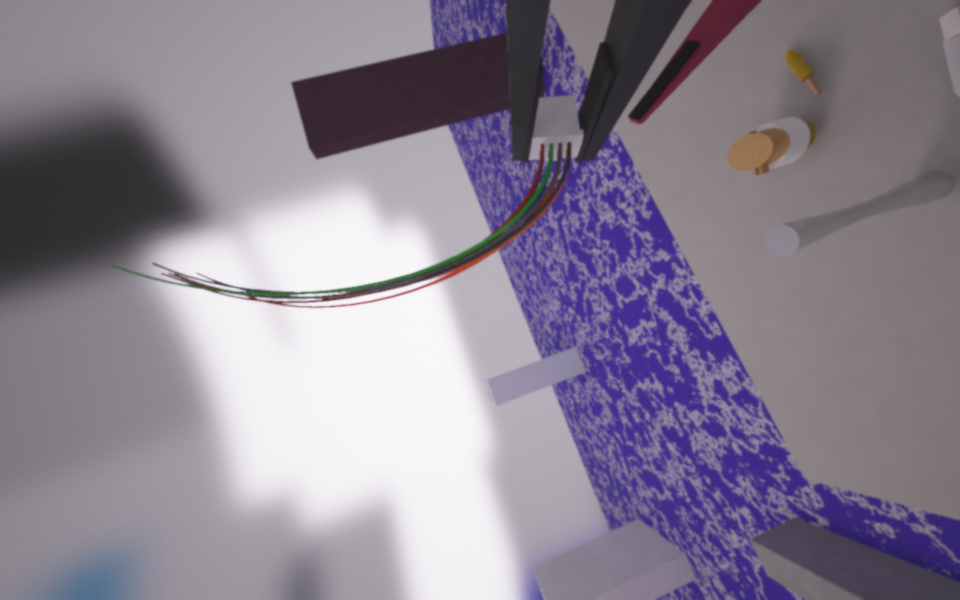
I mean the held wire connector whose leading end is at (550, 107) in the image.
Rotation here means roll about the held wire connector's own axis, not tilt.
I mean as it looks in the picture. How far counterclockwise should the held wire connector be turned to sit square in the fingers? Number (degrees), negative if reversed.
-4
